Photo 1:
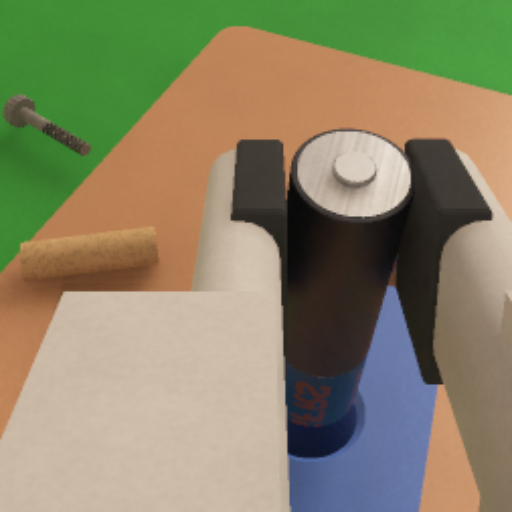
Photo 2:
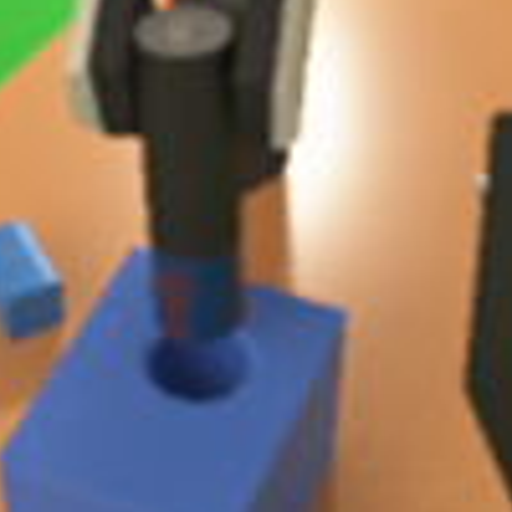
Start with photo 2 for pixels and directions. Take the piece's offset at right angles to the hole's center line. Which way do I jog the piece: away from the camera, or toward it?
toward
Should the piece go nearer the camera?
Yes
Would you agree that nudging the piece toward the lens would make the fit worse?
No
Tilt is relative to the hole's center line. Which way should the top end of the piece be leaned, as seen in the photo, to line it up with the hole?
Right
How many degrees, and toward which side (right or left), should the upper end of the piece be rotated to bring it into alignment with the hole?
2° to the right
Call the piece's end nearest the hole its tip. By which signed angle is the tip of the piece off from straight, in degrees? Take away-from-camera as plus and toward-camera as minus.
-7°
